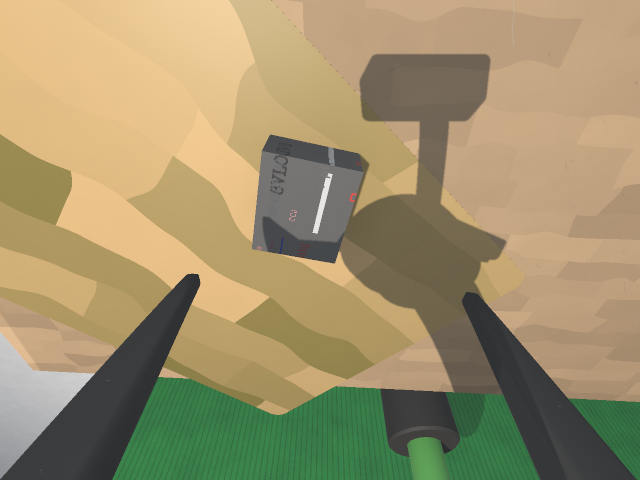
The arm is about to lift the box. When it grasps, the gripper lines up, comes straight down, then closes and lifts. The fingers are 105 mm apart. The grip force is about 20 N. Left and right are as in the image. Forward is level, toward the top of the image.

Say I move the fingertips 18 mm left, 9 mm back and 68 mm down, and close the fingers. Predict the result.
The fingers miss it, and close on air.

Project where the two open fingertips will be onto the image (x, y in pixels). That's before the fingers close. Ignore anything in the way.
(211, 211) and (387, 224)

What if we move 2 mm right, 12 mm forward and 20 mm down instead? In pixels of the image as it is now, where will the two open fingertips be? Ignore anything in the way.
(213, 227) and (458, 244)
